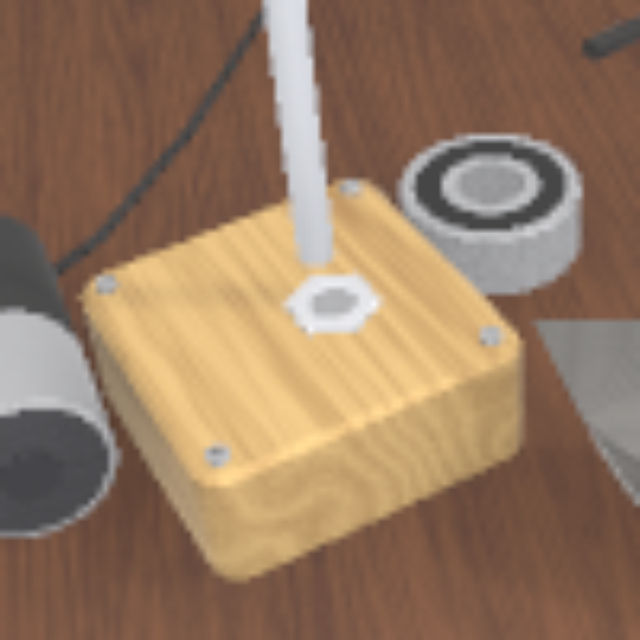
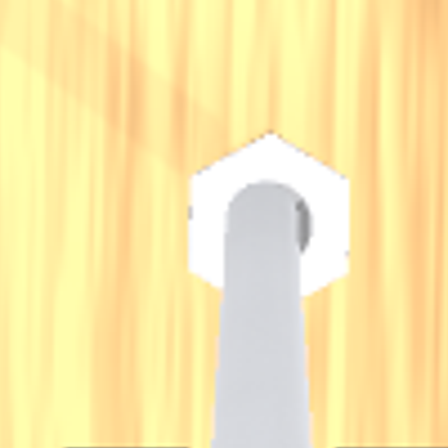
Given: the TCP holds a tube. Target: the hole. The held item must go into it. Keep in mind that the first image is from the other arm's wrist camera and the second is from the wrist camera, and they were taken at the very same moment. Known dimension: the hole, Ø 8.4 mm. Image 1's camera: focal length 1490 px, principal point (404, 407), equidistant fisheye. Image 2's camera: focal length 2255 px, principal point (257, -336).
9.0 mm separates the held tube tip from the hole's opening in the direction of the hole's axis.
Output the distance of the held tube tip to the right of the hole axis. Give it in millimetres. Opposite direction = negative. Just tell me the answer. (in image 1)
-1.9

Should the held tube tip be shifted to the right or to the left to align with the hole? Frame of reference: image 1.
Right

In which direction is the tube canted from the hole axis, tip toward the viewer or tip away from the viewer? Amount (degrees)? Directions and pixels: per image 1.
0.0 degrees

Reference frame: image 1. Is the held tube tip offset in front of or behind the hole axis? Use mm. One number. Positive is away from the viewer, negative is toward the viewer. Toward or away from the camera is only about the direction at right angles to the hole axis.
+2.5

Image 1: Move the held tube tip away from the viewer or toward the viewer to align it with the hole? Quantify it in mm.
2.5 mm toward
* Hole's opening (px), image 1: (332, 300)
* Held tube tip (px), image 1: (316, 255)
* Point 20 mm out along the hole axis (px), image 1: (321, 213)
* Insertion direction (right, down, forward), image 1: [0.06, 0.71, 0.70]
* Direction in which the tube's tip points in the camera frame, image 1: [0.06, 0.71, 0.70]
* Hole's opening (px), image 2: (269, 226)
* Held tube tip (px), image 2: (261, 216)
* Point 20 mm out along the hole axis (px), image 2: (269, 281)
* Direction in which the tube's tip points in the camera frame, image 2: [0.00, 0.01, 1.00]
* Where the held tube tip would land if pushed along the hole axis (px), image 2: (261, 194)
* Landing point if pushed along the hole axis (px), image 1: (321, 292)
